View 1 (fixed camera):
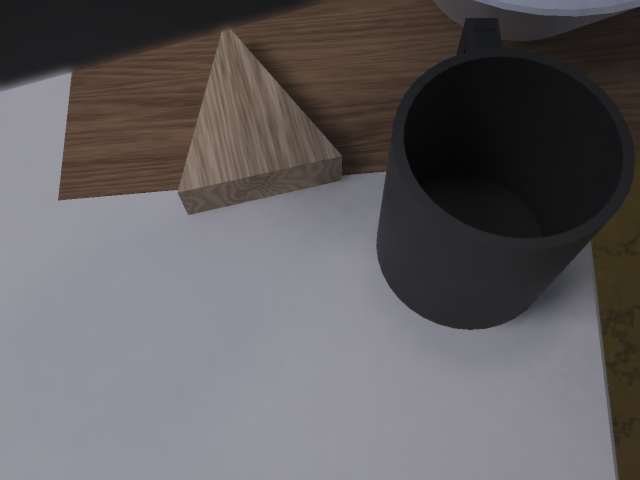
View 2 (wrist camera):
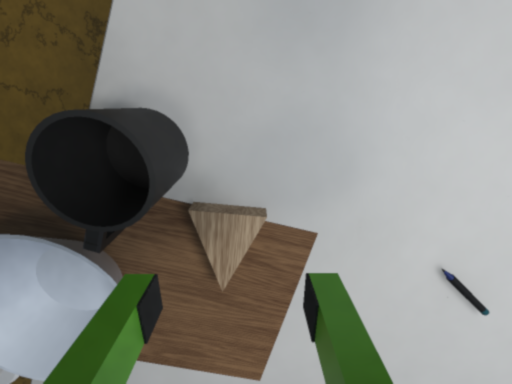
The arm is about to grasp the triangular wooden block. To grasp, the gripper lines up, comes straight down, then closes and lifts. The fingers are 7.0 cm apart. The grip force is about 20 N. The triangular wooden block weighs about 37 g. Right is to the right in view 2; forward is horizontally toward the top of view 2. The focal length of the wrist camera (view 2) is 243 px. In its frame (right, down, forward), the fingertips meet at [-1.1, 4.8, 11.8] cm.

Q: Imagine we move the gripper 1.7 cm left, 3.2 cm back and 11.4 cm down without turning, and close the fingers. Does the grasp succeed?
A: Yes.

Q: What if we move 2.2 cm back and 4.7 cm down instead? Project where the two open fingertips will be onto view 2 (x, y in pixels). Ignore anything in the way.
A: [189, 267] and [288, 266]

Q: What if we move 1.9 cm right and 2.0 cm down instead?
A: [206, 264] and [329, 264]

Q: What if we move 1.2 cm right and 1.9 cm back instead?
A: [188, 319] and [324, 318]

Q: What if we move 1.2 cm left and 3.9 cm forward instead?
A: [120, 218] and [282, 218]
